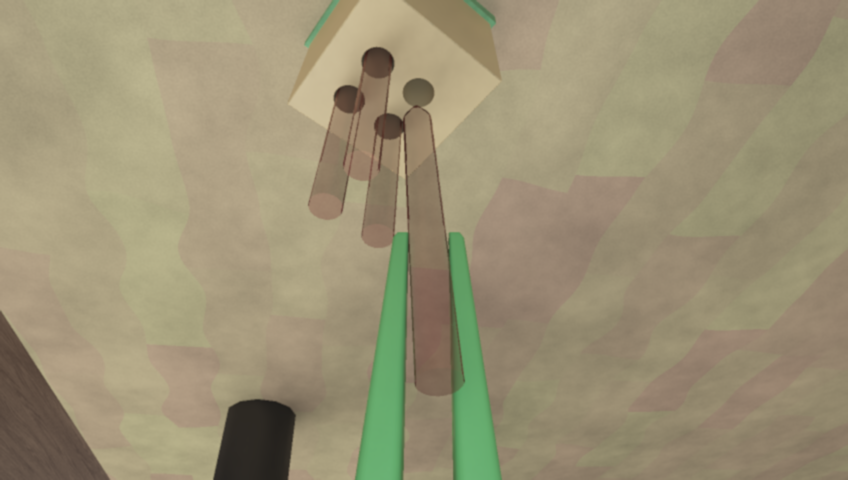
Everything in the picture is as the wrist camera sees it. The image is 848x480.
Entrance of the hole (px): (418, 93)
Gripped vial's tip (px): (416, 108)
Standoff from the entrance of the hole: 0.0081 m
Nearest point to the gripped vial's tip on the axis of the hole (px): (418, 105)
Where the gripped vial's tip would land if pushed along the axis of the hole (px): (416, 95)
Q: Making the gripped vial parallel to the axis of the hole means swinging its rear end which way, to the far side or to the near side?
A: Far side
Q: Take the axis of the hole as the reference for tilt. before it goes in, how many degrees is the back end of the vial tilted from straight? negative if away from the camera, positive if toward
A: +1.7°
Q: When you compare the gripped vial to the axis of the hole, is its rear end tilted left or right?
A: Right
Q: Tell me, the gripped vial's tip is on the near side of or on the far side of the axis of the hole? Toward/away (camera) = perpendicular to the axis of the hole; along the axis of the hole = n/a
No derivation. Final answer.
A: Far side
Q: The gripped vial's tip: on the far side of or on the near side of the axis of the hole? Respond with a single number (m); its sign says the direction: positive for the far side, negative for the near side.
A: 0.0009
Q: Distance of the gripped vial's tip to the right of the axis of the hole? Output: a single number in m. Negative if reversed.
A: -0.0006
